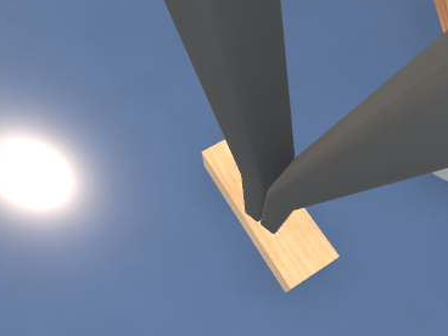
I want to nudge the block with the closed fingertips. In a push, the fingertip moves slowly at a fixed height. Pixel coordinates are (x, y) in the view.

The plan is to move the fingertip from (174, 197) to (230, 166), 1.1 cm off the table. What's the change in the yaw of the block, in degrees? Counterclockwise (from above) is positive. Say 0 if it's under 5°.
-18
